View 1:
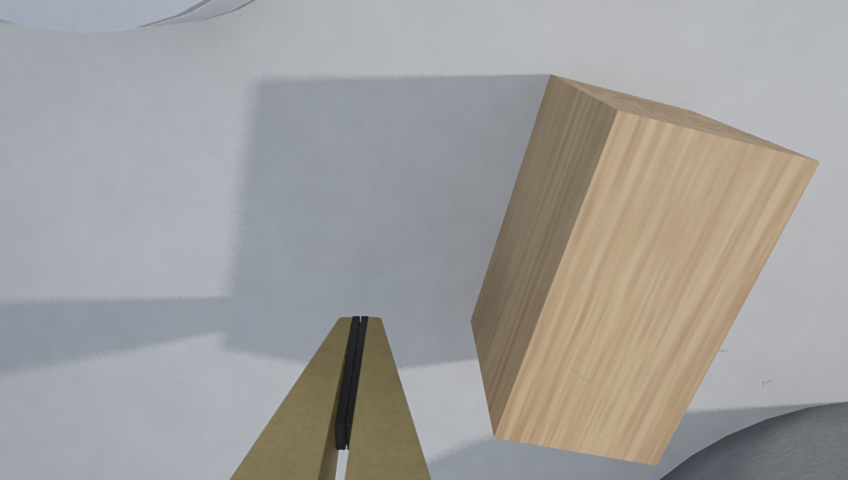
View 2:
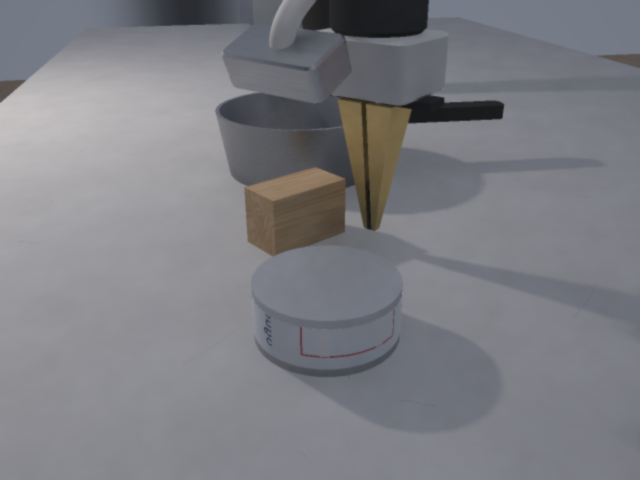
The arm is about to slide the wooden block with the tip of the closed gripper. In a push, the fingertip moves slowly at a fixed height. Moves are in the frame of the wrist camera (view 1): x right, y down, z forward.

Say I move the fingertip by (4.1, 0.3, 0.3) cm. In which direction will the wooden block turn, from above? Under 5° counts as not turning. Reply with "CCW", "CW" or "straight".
CCW

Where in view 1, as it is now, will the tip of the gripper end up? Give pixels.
(527, 336)

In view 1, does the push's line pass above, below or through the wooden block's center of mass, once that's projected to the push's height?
Below it
